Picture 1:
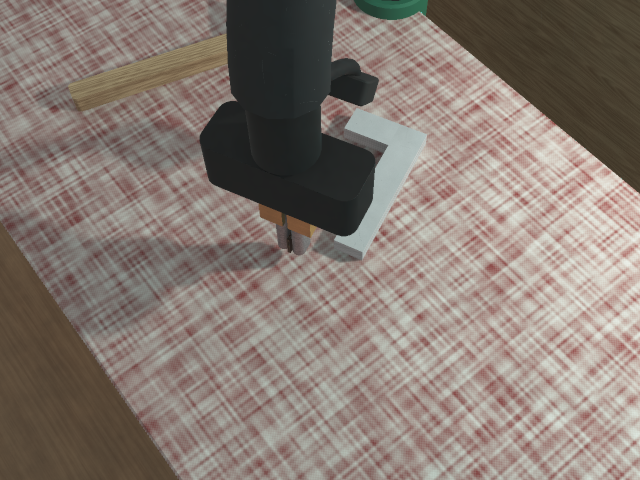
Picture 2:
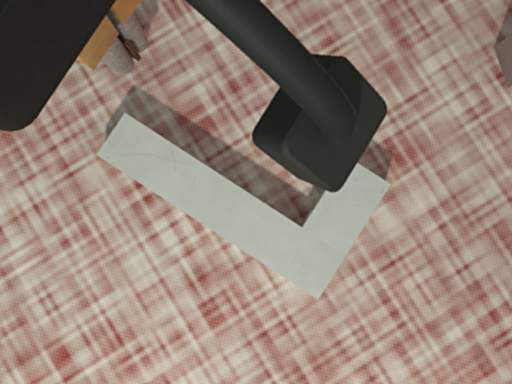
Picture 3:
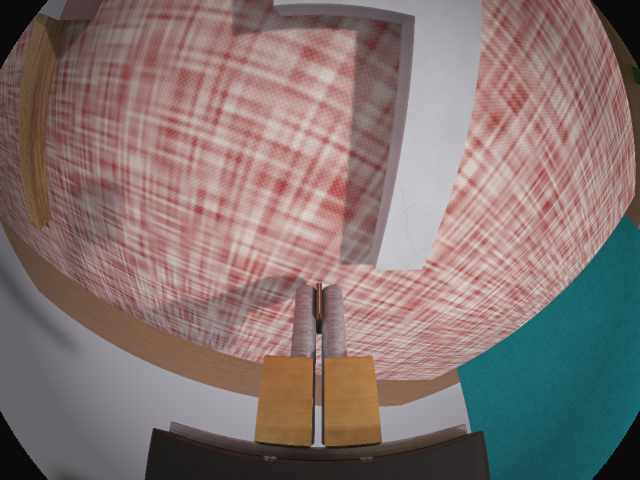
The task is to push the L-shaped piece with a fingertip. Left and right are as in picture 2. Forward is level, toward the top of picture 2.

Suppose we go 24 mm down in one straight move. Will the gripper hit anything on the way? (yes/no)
yes
